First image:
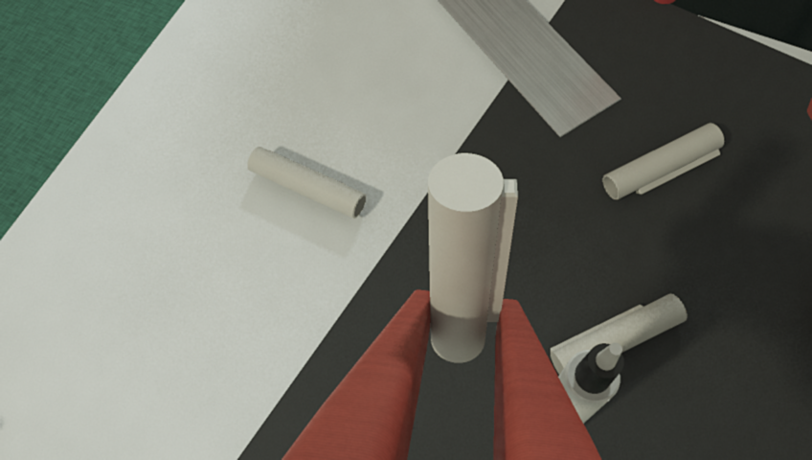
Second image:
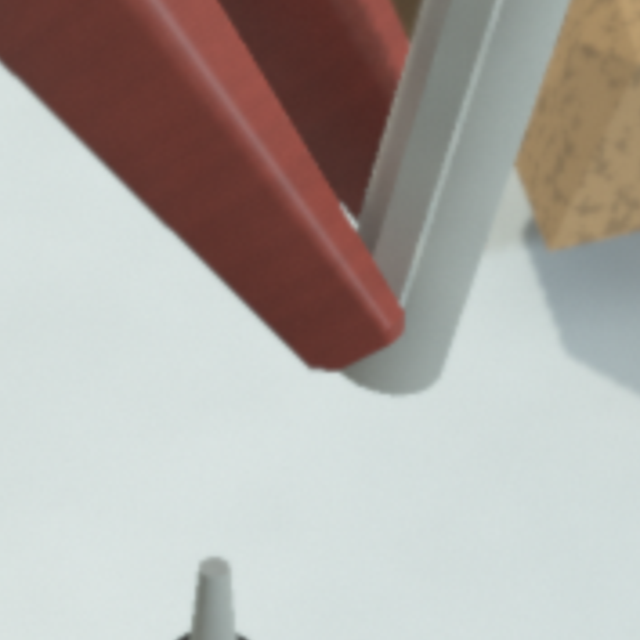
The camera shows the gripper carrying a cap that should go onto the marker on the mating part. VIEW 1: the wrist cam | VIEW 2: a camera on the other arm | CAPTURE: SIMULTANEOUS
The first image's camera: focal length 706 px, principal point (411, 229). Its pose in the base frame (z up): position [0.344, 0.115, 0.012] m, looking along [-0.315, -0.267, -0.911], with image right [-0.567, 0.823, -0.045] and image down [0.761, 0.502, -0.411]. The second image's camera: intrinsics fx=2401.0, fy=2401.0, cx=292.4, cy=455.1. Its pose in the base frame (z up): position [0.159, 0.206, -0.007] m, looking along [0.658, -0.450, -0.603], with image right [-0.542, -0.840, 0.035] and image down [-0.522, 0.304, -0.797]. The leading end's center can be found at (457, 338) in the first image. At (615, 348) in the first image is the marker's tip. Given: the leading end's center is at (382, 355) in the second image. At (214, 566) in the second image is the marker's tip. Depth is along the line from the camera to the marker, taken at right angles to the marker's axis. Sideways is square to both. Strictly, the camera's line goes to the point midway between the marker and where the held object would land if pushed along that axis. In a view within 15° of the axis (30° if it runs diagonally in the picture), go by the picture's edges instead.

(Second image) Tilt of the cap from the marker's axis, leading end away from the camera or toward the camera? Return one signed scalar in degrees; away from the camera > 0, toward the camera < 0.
+5
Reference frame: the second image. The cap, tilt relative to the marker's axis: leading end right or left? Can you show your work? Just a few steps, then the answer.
Leading end at (382, 355)
30 mm back along its center line: (466, 94)
If it were straight, that would be at (402, 70)
The difference has a component of 63.8 px right
At about 11.61 px/mm, that's 63.8 / 11.61 = 5.5 mm
Its upper end leans asin(5.5 / 30) = 11° that way, so its leading end points left
Answer: left
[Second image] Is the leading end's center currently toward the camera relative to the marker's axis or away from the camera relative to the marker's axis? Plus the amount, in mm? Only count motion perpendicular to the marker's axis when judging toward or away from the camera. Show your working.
The second image: leading end at (382, 355), marker at (214, 566)
The first image: leading end at (457, 338), marker at (615, 348)
Let g be the gap along the axis, d the offset away from the second image's camera, and s the offset to the right in the second image
s ≈ 14.1 mm
In the second image it looks 20.1 mm out along the axis: 0.77 g + 0.64 d - 0.03 s = 20.1
In the first image it looks -19.8 mm out along the axis: 0.34 g - 0.85 d + 0.41 s = -19.8
Solving: g = 1.2 mm, d = 30.6 mm
Answer: away, 30.6 mm
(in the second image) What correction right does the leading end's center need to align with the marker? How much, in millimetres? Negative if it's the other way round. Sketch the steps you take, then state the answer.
Leading end at (382, 355), marker at (214, 566)
Gap along the axis ≈ 1.3 mm
Pushed straight on, it lands at (381, 366)
Its miss has a component of 157.5 px right
Scale that way ≈ 11.2 px/mm
Offset = 157.5 / 11.2 = 14.1 mm
Answer: -14.1
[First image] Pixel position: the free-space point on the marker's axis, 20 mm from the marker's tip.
(639, 321)
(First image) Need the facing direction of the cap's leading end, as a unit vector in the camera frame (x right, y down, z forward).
[0.03, 0.59, 0.81]
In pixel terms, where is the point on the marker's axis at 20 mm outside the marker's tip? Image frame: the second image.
(218, 372)
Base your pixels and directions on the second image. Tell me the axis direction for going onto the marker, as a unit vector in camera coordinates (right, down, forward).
[-0.03, 0.80, 0.60]
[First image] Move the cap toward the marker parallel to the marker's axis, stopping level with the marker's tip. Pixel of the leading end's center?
(457, 340)
